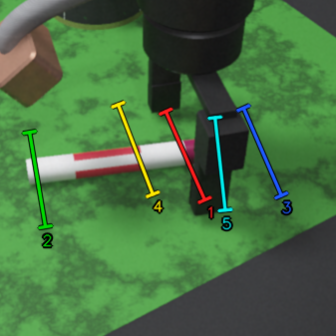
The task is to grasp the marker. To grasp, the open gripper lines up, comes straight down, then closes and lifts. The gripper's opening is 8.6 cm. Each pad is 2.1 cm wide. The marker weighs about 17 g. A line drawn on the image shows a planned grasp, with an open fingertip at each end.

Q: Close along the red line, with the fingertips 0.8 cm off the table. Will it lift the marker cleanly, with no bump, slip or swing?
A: Yes
